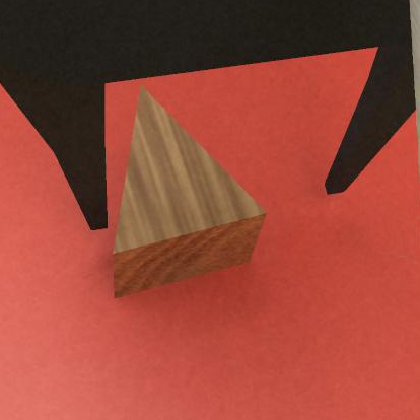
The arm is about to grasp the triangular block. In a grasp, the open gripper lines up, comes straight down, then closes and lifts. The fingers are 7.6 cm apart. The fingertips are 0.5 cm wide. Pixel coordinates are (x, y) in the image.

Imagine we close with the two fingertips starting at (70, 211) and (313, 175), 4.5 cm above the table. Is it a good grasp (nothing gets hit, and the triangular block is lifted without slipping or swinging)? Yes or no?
No
